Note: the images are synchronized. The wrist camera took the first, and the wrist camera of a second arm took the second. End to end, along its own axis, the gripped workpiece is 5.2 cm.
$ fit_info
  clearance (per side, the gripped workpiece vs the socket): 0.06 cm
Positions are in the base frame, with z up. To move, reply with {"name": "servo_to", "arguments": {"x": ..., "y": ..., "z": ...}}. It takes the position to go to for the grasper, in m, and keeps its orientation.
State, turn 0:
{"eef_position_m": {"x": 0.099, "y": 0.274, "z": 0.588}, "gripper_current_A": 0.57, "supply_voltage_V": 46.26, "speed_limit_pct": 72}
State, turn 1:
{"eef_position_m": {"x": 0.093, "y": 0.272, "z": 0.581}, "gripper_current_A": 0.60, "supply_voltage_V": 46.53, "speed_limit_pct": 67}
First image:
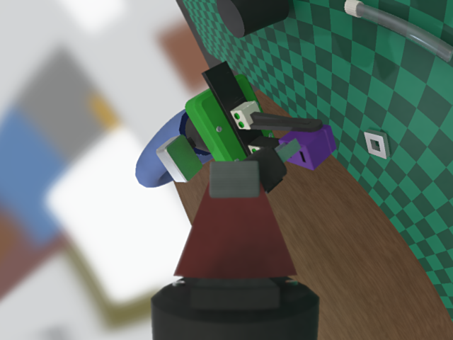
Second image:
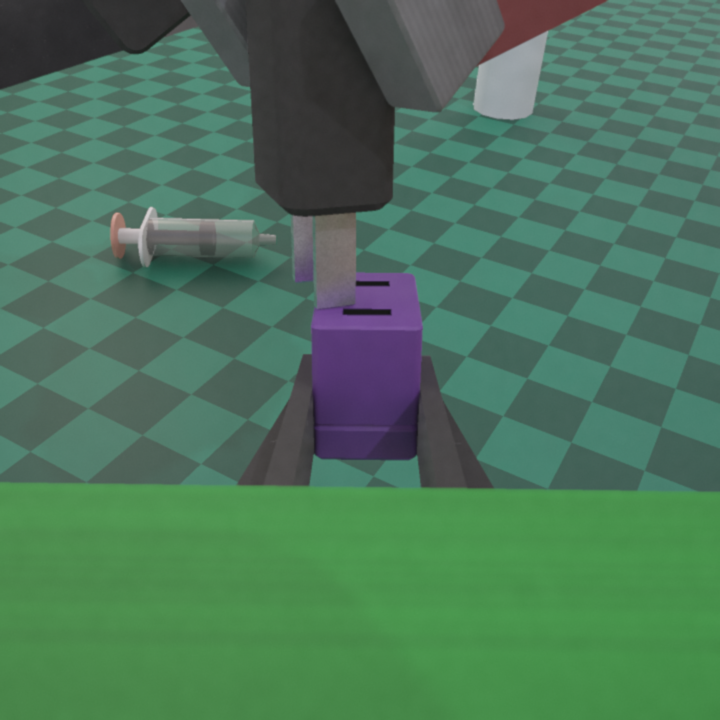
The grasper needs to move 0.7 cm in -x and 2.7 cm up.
{"name": "servo_to", "arguments": {"x": 0.086, "y": 0.272, "z": 0.608}}
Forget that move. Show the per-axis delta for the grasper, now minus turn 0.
{"x": -0.006, "y": -0.002, "z": -0.007}
